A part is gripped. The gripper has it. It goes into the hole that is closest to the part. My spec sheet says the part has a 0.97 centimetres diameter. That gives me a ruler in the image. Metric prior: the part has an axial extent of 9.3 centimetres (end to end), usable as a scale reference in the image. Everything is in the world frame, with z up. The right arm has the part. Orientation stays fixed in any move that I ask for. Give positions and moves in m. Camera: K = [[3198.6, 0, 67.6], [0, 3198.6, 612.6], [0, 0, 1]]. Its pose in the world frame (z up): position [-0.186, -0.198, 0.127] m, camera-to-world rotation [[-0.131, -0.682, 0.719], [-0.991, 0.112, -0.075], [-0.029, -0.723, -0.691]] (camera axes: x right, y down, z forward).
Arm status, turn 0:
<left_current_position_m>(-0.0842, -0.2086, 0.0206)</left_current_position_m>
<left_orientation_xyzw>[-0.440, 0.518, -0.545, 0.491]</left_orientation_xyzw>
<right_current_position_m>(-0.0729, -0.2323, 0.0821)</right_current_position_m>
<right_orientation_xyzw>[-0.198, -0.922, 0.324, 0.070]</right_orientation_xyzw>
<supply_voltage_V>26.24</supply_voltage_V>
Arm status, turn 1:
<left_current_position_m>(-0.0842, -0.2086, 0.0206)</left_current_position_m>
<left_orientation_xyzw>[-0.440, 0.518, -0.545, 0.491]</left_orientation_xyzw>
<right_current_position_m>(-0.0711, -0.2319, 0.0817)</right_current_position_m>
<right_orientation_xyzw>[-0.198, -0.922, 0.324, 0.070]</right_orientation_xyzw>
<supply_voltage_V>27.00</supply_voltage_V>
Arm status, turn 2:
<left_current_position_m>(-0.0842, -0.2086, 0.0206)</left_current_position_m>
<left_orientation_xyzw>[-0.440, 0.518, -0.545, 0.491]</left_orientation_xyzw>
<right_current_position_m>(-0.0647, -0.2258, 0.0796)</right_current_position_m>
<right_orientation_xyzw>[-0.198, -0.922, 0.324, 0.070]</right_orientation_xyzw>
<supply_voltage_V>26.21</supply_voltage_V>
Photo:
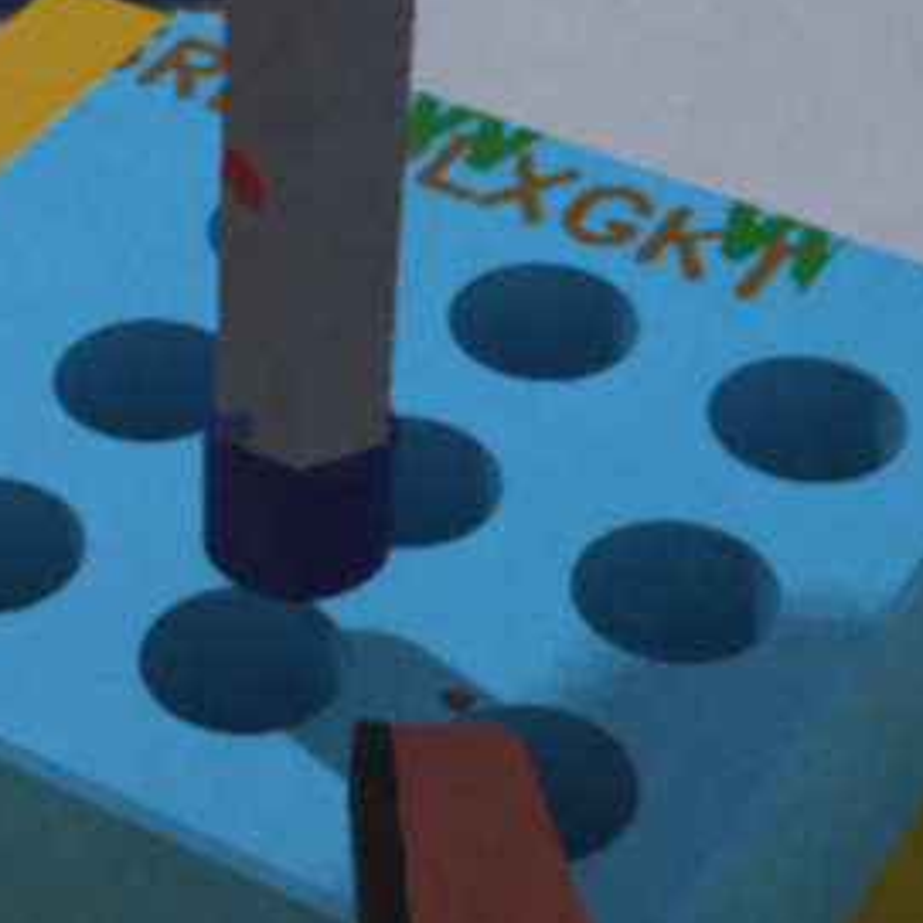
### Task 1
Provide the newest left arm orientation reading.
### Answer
[-0.440, 0.518, -0.545, 0.491]
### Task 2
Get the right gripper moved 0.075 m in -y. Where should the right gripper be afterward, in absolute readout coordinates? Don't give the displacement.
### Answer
(-0.0647, -0.3008, 0.0796)
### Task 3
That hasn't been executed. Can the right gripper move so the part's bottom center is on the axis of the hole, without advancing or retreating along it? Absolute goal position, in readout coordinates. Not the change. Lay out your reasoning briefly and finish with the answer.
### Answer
Now at (-0.0647, -0.2258, 0.0796)
Move by (-0.0009, 0.0028, 0.0000)
x: -0.0647 - 0.0009 = -0.0656
y: -0.2258 + 0.0028 = -0.2230
z: 0.0796 + 0.0000 = 0.0796
Answer: (-0.0656, -0.2230, 0.0796)
